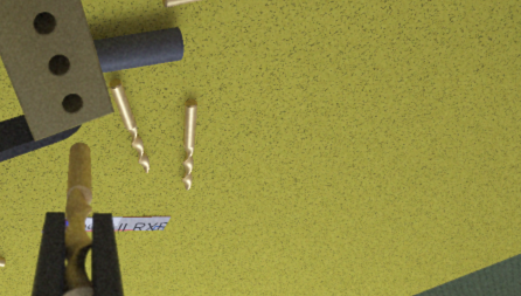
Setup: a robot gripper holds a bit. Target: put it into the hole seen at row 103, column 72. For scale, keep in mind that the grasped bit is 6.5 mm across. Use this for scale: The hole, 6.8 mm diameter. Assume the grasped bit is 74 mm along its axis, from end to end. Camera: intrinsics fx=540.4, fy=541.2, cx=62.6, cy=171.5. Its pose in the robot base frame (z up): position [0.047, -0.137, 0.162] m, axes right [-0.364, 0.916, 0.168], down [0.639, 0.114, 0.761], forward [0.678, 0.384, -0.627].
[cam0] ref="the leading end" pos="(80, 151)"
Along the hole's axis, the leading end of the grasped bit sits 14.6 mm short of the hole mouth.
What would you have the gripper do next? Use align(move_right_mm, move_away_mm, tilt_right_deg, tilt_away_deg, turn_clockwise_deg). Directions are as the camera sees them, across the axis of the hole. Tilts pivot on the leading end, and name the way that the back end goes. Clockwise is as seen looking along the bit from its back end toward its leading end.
align(3.3, -9.0, 7, 11, 0)
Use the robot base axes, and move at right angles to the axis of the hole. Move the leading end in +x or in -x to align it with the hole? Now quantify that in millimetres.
-x, 8.6 mm
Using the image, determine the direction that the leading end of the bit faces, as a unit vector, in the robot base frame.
[0.36, 0.34, -0.87]
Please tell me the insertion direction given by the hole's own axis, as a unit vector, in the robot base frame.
[0.30, 0.13, -0.94]
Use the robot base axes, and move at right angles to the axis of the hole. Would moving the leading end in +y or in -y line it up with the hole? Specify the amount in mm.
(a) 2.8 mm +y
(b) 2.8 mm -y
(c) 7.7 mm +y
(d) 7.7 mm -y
b
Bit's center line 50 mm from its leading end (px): (78, 231)
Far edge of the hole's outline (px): (75, 112)
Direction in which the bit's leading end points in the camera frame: [0.03, -0.39, 0.92]
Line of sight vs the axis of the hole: 26°
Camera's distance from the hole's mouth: 17.5 cm
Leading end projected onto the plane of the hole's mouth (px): (72, 130)
